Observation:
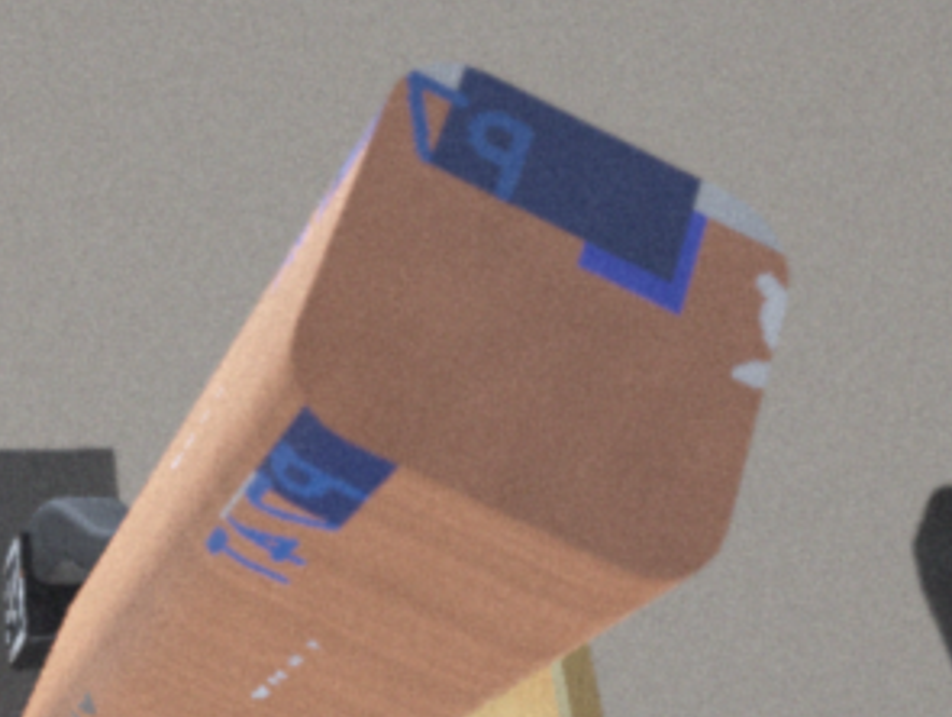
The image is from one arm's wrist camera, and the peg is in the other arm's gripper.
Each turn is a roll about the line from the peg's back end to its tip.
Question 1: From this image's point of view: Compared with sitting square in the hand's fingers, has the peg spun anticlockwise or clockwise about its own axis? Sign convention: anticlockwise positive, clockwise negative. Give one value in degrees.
-28
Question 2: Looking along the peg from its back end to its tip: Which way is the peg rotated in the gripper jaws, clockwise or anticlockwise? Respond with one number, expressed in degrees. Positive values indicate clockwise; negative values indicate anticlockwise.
-28
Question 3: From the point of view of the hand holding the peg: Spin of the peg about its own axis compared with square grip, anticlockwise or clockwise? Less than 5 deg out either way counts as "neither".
anticlockwise
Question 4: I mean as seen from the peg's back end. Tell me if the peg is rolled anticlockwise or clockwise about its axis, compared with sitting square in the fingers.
anticlockwise
